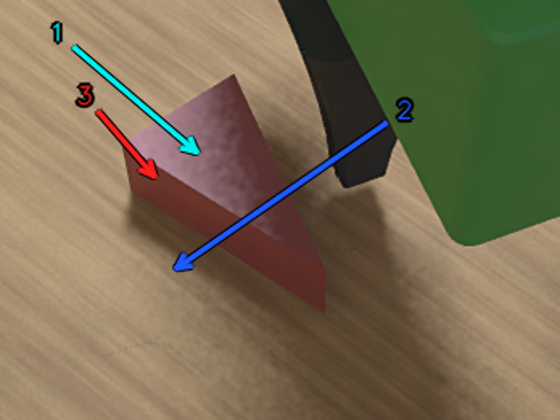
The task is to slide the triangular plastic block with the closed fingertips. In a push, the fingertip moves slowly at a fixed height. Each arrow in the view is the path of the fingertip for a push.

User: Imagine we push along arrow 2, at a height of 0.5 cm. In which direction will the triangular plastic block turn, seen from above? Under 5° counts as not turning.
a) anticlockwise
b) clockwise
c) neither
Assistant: b
